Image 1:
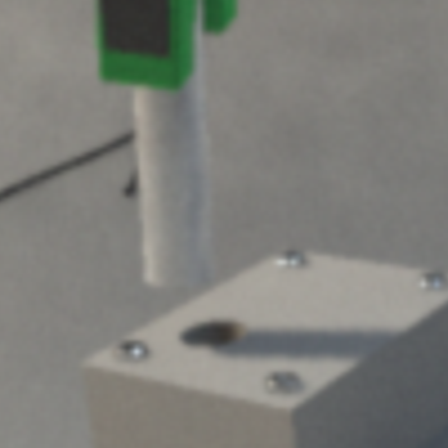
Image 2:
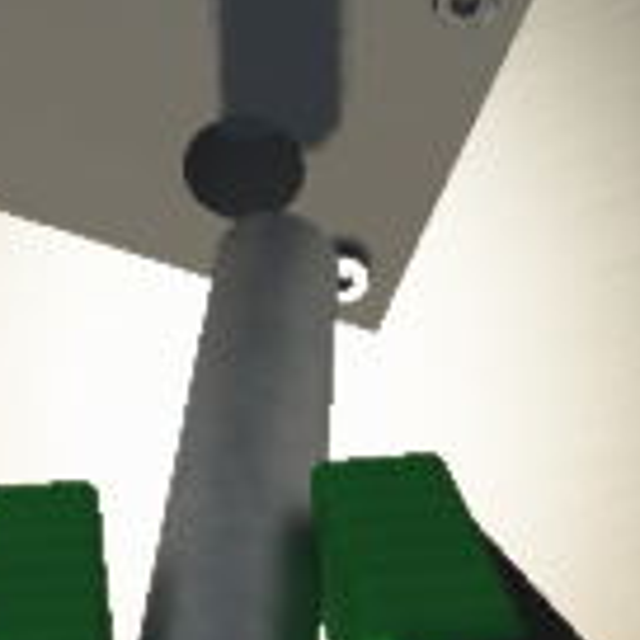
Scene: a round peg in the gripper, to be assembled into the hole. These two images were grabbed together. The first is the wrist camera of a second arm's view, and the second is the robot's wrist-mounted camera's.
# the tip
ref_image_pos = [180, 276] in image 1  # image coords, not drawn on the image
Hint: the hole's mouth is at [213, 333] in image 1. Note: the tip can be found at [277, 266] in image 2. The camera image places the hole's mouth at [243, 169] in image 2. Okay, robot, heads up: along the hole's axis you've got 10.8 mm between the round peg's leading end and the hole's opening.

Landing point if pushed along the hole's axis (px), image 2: [277, 199]
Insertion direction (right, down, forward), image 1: [0.09, 0.95, 0.29]
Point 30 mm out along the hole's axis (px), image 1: [190, 152]
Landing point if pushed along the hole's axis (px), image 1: [188, 340]

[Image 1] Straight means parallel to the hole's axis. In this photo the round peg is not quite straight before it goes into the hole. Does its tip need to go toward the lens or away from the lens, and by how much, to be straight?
Away from the lens, 2.2°
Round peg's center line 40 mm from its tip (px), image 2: [232, 606]
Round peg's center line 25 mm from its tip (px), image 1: [171, 118]

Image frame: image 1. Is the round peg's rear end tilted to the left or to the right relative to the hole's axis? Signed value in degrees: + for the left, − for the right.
-4.1
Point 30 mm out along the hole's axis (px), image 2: [234, 378]

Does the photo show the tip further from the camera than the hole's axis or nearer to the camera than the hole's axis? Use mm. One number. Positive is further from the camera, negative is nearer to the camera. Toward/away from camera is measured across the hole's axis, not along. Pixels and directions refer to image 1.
-2

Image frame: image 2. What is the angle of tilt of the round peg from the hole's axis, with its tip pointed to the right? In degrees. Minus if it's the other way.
3.7

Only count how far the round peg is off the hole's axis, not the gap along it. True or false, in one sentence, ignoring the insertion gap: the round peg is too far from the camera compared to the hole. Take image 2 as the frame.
True, it is too far from the camera.
